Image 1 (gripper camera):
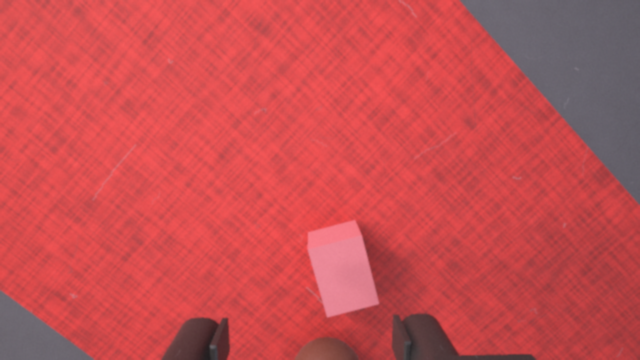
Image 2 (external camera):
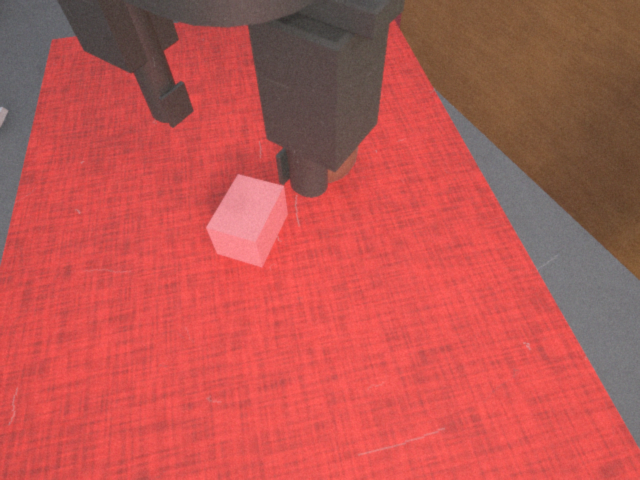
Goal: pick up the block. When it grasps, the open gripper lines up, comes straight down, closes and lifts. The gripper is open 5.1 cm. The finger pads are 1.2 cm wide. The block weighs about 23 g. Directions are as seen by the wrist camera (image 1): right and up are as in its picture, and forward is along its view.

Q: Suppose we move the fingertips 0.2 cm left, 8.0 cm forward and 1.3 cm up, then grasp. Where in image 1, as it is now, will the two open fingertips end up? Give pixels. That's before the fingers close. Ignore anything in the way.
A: (265, 244) and (358, 243)

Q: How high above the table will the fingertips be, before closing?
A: 0.5 cm

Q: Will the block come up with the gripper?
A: No

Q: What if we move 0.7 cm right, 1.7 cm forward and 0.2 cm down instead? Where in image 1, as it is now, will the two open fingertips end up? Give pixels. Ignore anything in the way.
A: (262, 319) and (402, 316)

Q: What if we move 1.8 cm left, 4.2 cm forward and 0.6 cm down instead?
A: (214, 303) and (331, 301)

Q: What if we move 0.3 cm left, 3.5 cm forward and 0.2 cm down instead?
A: (245, 301) and (367, 299)

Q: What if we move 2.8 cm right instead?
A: (320, 333) and (481, 330)

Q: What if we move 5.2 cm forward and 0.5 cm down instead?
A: (258, 295) and (368, 293)

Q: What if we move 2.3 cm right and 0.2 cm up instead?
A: (302, 328) and (464, 325)
